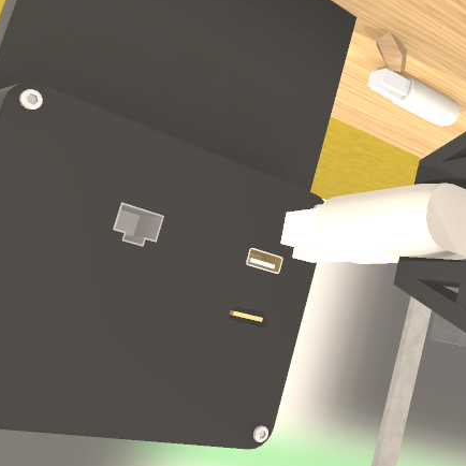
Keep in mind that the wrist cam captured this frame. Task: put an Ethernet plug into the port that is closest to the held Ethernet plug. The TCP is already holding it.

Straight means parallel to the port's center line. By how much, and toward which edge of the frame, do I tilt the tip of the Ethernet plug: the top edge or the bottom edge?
5.4° toward the top edge

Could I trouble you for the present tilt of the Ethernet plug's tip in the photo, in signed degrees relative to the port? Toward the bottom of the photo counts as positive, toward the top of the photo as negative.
+5.4°

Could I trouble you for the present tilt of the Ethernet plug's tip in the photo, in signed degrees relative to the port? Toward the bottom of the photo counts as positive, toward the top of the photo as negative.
+5.4°

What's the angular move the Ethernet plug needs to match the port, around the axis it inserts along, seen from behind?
2.4 degrees clockwise

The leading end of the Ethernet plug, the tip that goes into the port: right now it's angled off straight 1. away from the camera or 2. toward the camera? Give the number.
1

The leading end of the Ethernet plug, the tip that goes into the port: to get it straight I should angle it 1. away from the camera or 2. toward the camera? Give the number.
2

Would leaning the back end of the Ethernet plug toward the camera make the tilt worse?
Yes

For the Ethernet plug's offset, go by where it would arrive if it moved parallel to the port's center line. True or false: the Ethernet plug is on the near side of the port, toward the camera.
False

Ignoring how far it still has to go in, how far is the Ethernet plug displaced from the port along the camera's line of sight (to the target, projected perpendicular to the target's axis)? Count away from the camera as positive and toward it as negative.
+1 mm

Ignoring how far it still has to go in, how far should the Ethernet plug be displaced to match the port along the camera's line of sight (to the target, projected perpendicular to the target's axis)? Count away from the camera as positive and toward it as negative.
-1 mm
